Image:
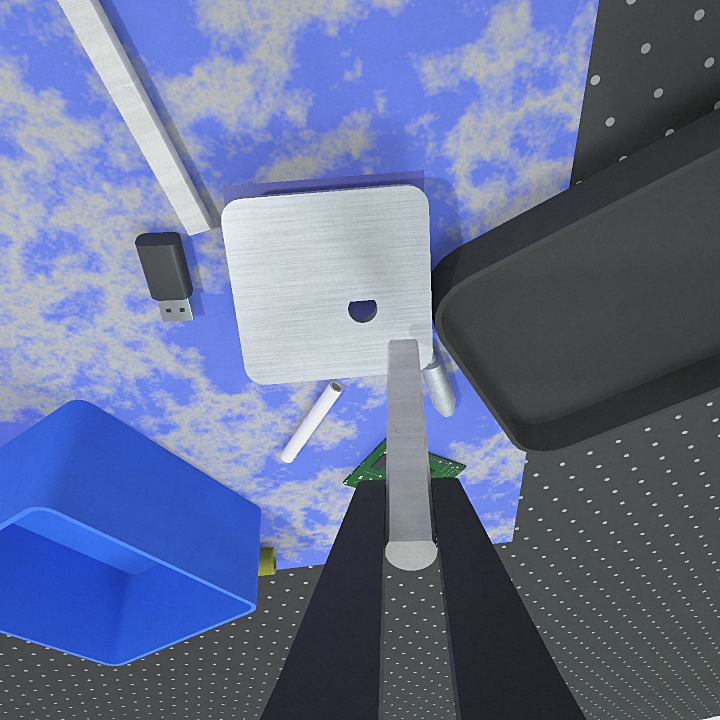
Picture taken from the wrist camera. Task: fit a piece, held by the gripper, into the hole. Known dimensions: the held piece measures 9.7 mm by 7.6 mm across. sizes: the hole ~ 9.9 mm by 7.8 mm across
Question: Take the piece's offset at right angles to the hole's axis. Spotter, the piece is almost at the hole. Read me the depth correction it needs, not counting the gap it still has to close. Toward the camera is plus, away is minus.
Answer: +10.1 mm
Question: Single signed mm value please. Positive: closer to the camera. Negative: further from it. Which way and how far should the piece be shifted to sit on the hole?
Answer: 10.1
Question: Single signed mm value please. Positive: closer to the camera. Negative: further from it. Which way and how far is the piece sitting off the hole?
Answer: -10.1
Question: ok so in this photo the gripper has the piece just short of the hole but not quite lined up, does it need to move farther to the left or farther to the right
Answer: farther to the left
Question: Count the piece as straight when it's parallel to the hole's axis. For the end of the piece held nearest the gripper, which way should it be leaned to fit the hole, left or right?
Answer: right
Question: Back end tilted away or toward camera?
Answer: away
